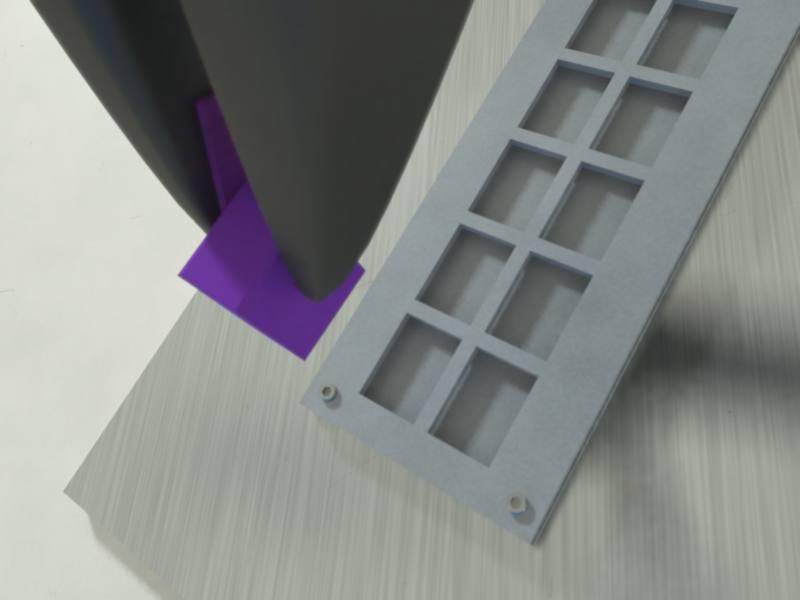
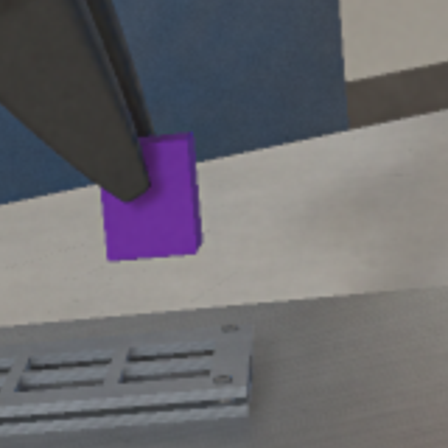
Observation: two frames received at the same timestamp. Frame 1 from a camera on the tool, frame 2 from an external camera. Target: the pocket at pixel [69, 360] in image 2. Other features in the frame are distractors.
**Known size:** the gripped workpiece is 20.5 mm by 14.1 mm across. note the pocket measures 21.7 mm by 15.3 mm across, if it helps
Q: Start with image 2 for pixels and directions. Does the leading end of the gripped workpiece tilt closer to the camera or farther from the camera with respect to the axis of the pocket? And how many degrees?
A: closer, 2.1°

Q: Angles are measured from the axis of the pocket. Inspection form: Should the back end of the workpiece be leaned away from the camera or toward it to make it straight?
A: The back end should be leaned 2.1° toward the camera.

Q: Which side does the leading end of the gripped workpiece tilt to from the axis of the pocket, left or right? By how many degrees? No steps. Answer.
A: left, 0.4°

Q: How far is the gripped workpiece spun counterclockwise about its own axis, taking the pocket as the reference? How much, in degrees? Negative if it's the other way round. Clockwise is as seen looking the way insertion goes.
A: -2.8

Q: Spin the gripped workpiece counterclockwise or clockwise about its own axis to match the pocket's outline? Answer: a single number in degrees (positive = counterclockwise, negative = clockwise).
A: 2.8

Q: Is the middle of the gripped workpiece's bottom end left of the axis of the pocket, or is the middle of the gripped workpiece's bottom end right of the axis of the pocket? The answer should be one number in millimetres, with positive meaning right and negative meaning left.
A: 23.2

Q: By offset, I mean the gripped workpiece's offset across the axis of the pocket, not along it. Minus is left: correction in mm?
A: -23.2 mm

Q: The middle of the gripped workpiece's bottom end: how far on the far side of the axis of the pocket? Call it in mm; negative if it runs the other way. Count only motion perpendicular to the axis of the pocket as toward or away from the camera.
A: -33.0
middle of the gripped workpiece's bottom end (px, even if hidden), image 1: (309, 299)
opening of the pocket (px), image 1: (538, 304)
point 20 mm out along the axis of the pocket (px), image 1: (523, 265)
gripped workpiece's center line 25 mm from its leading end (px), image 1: (245, 243)
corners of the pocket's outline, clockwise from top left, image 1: (530, 250), (593, 275), (546, 361), (484, 332)
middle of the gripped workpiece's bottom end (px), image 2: (155, 253)
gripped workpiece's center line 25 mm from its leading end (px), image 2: (145, 144)
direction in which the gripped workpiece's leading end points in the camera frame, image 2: [0.13, 0.95, 0.27]
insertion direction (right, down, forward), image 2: [0.14, 0.94, 0.31]
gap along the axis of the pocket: 31.2 mm
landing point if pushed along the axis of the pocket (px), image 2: (168, 383)
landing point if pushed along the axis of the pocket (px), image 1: (367, 351)
